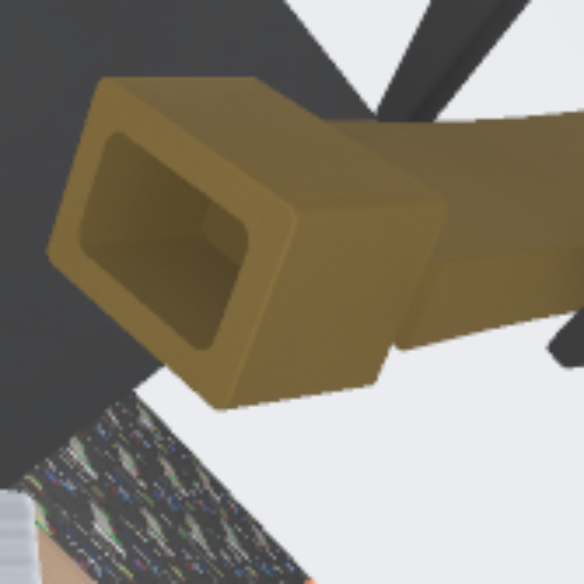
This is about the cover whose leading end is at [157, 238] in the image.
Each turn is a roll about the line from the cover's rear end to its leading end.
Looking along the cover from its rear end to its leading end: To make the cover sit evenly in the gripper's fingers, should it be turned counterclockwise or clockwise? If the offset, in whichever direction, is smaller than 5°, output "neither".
counterclockwise
